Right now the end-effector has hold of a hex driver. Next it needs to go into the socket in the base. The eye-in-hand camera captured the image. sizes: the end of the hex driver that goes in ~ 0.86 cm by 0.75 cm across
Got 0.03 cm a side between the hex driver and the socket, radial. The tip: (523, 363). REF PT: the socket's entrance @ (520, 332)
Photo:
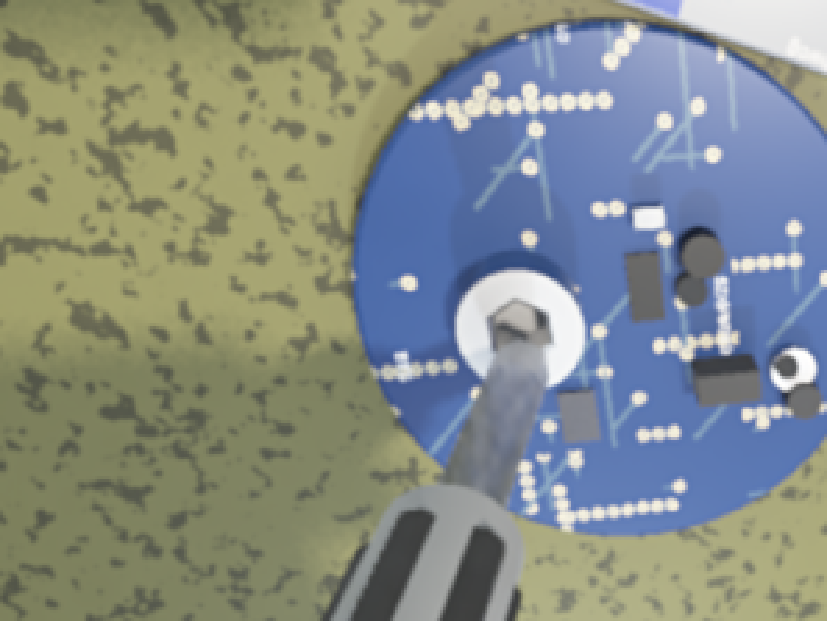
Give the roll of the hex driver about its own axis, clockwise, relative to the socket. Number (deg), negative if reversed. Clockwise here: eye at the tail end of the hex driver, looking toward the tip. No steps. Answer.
0.9

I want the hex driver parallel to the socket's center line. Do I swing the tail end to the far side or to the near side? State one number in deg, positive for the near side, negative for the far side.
3.2

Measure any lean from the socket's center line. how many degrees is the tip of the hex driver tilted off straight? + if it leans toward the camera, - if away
+3.2°

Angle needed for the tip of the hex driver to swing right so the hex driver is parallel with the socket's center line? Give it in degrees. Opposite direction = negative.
-8.9

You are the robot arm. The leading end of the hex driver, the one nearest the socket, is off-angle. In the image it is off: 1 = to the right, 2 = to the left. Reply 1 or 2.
1

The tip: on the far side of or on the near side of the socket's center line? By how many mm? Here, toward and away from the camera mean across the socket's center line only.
4.5 mm to the far side

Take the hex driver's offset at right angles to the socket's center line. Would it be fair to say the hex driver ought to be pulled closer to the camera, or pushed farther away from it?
pulled
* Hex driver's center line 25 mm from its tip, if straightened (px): (524, 429)
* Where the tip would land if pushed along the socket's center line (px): (523, 361)
